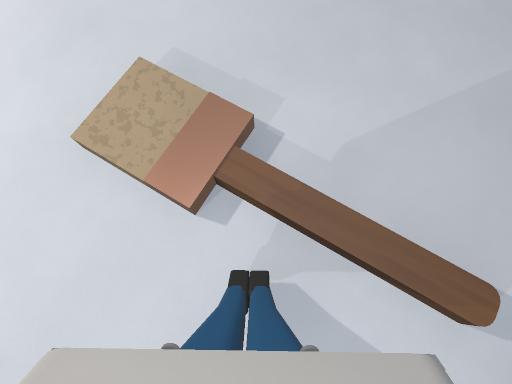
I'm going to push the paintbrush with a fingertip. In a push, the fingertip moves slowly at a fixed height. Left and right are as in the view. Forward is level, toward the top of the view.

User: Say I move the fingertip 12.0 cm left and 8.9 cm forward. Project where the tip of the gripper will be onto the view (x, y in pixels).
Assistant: (20, 104)

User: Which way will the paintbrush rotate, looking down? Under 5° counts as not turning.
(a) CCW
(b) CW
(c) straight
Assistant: c

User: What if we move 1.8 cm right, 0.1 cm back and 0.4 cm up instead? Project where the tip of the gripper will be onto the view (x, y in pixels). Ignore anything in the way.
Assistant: (291, 283)
